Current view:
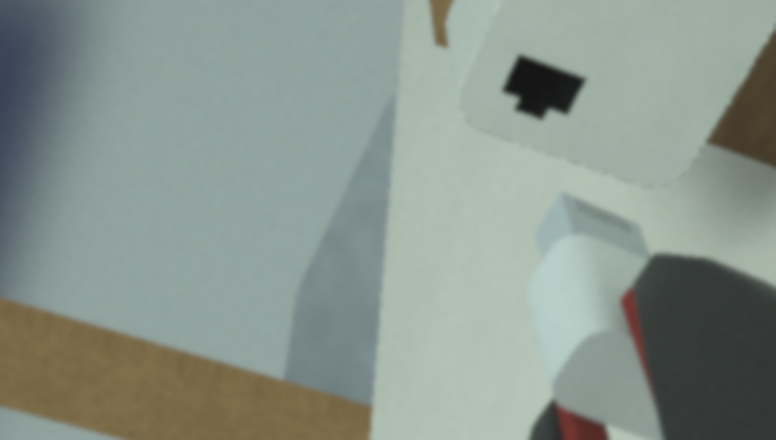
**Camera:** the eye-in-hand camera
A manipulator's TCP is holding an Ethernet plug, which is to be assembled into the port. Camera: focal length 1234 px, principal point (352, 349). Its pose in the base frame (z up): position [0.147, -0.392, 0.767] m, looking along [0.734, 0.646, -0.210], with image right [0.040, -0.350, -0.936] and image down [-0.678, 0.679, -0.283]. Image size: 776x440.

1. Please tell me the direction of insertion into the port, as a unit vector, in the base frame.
[0.99, 0.11, 0.00]
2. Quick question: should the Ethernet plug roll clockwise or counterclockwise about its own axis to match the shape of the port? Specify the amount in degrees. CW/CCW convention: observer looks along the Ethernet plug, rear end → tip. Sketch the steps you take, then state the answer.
Across its tip, its midline runs from (547, 210) to (625, 243)
Matched to the port, that would run from (546, 213) to (626, 241)
So it's rolled about 4° clockwise
Final answer: Counterclockwise, 4 degrees
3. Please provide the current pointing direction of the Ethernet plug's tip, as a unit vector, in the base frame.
[0.99, 0.13, -0.01]
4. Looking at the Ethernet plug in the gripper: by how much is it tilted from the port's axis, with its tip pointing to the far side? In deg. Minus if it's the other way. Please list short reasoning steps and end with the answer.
Tip at (586, 227)
30 mm back along its center line: (627, 362)
If it were straight, that would be at (626, 369)
The difference has a component of 6.7 px to the near side
At about 7.03 px/mm, that's 6.7 / 7.03 = 1.0 mm
Its rear end leans asin(1.0 / 30) = 2° that way, so its tip points to the far side
Final answer: 2
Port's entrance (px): (543, 85)
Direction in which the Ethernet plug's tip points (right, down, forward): [0.01, -0.58, 0.82]
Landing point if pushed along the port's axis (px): (545, 80)
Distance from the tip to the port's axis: 0.7 mm
